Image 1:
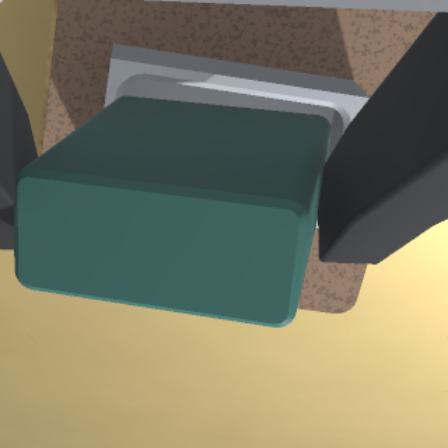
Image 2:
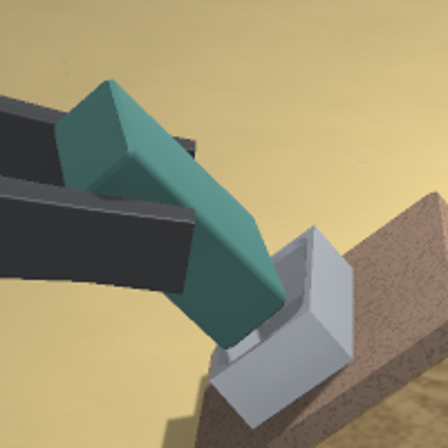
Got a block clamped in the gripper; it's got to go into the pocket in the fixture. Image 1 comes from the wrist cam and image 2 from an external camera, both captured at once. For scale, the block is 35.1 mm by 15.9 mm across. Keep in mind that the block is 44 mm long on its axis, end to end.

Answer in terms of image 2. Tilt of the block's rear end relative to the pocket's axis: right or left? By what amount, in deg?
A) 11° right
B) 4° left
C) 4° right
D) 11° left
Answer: B

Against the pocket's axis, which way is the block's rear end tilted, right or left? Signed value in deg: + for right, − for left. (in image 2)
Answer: -4

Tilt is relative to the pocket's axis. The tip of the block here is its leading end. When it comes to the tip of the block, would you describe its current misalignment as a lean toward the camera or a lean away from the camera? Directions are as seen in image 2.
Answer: Away

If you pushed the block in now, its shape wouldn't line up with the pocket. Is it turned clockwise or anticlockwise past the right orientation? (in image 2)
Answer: It's turned anticlockwise past it.

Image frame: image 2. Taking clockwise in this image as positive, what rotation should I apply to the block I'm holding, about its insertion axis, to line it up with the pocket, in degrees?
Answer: +6°

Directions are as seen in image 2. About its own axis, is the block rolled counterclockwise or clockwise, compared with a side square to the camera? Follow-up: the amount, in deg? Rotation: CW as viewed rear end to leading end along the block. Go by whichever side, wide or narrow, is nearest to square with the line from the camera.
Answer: clockwise, 13°

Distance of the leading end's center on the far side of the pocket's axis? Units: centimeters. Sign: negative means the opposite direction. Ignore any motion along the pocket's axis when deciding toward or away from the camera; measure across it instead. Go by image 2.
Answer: -0.20

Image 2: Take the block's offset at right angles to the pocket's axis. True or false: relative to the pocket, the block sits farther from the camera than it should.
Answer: False

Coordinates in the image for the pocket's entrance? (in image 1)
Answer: (227, 147)

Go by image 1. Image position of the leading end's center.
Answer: (216, 152)

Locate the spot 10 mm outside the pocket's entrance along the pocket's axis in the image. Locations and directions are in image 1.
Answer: (232, 166)

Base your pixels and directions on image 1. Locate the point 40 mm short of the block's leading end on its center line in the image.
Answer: (158, 238)

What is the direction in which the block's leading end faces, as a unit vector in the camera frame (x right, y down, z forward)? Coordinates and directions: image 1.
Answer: [0.26, -0.38, 0.88]

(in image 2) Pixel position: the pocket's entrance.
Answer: (264, 298)

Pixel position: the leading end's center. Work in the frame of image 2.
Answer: (240, 282)

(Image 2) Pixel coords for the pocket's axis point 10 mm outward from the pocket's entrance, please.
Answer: (231, 261)

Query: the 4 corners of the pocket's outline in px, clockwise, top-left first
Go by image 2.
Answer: (234, 287), (303, 236), (298, 312), (221, 366)

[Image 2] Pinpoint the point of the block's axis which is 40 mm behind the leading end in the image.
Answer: (103, 151)

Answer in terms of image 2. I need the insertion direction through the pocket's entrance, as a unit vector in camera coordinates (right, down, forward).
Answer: [0.66, 0.75, 0.12]

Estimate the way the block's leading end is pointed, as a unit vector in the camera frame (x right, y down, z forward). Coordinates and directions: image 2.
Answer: [0.68, 0.65, 0.35]

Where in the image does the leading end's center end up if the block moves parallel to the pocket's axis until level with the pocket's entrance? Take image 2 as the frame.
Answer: (261, 305)

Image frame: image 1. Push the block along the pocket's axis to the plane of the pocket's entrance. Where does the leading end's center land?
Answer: (214, 141)
